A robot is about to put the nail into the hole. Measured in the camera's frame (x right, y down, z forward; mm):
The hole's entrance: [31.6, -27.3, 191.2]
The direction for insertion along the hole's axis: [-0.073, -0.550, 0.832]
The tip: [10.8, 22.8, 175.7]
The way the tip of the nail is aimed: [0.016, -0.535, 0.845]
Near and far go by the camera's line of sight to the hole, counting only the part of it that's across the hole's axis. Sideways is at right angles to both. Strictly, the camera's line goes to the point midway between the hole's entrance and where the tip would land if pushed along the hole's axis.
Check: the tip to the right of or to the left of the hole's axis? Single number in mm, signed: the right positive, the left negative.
-33
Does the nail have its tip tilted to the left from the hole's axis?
No
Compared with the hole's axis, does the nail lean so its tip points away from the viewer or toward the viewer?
Away
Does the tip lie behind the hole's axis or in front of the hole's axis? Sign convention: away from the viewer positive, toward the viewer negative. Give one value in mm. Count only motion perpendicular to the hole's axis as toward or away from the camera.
24
